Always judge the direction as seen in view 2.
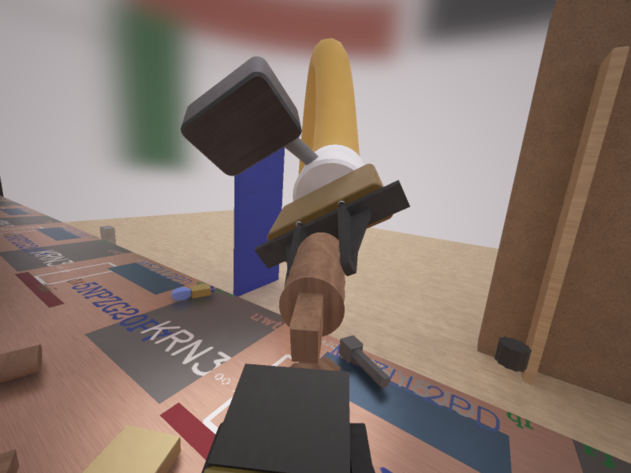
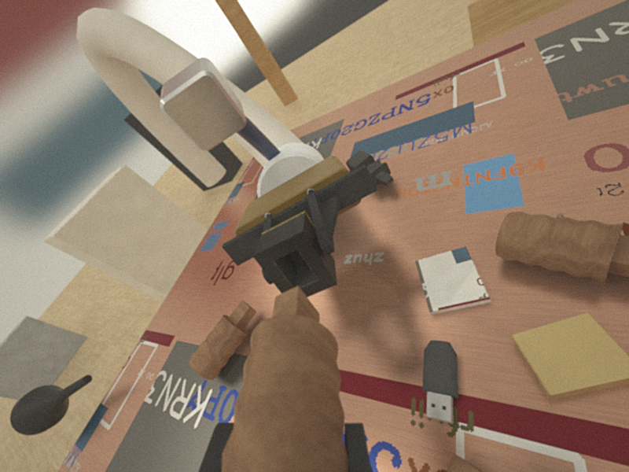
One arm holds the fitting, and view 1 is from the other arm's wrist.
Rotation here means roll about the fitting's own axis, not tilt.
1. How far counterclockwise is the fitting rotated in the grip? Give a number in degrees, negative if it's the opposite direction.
29

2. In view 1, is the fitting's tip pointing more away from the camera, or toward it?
Toward
